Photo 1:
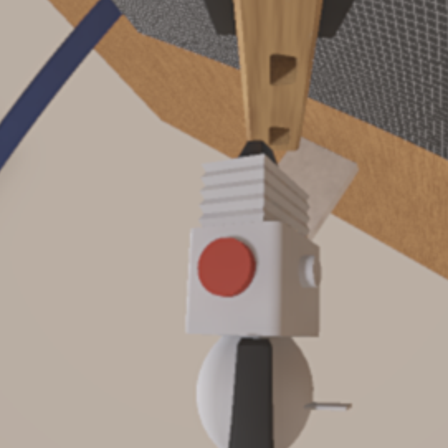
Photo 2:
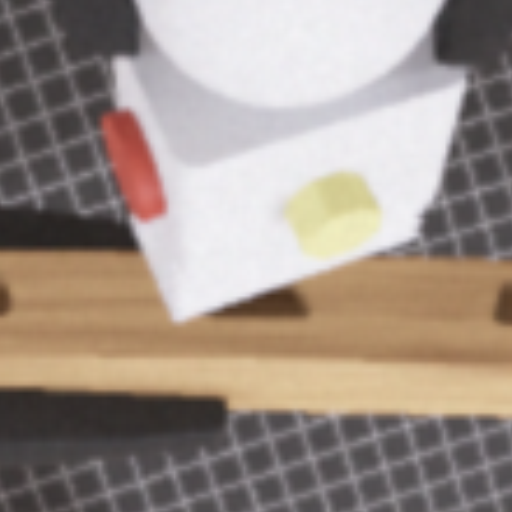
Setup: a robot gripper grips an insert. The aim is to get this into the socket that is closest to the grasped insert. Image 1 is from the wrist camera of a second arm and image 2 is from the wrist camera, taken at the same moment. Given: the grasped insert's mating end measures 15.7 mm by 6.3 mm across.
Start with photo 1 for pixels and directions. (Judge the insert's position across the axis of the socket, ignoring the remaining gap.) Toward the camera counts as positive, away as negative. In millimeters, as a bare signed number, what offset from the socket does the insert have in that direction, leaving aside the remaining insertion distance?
-1.8

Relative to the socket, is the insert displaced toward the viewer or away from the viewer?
Away from the viewer

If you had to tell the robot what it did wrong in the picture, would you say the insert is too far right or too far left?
I'd say it's too far left.

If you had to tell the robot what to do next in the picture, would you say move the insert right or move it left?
I'd say move it right.

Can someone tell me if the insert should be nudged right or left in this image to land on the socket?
It should be nudged right.

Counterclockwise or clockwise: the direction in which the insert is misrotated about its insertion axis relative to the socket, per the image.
counterclockwise

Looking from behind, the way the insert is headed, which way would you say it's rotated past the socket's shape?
Counterclockwise.

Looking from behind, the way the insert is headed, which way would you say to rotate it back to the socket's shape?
Clockwise.
